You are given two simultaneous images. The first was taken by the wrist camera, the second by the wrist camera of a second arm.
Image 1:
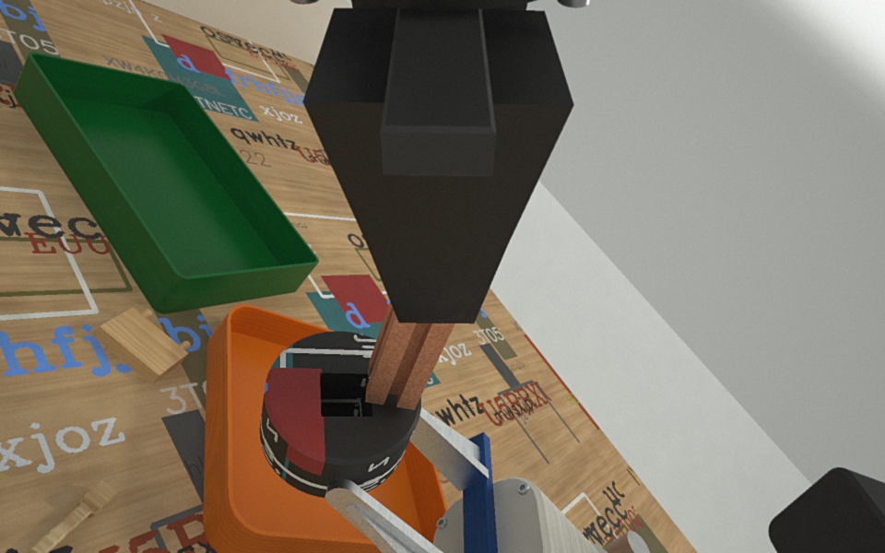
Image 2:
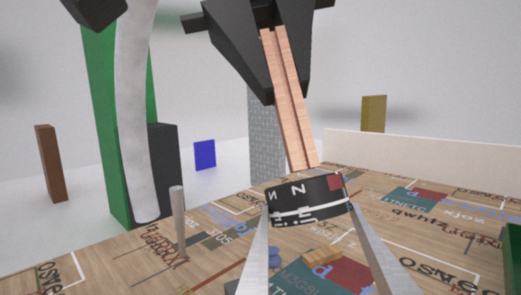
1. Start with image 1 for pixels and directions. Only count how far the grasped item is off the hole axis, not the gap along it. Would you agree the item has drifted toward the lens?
No
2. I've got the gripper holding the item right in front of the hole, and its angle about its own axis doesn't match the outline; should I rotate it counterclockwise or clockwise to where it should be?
Rotate it 10° counterclockwise.
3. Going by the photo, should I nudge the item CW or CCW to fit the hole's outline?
Nudge it 10° CCW.
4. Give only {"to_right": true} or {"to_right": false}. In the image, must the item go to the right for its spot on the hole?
{"to_right": false}
